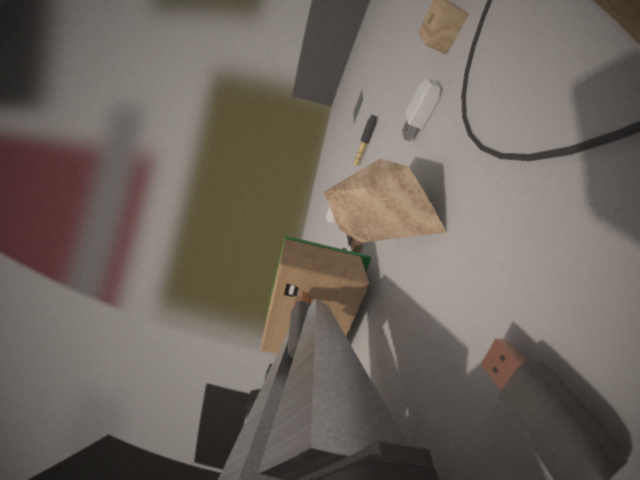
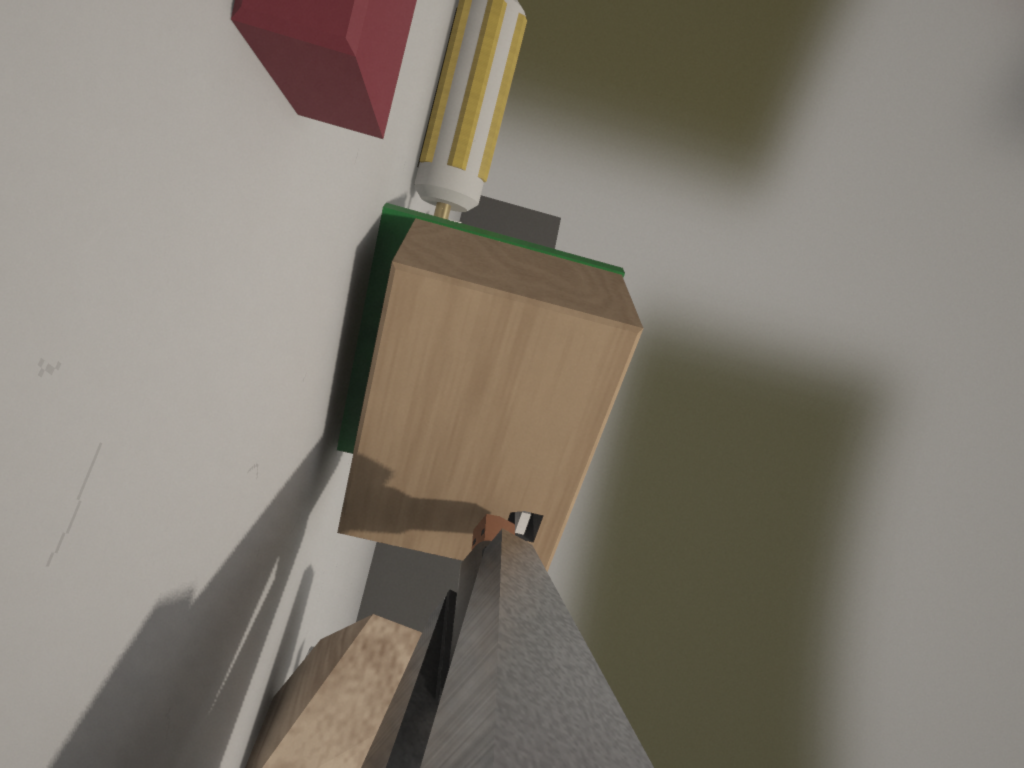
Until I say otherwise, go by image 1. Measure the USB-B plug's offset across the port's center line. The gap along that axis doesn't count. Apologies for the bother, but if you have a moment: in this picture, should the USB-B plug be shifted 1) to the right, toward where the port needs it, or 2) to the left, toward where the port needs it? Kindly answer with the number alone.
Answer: 2

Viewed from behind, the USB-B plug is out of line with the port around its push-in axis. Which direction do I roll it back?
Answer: Counterclockwise

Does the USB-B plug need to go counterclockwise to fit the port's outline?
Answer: Yes

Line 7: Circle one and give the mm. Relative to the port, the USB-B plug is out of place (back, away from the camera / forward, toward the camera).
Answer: Back, away from the camera, 1.6 mm
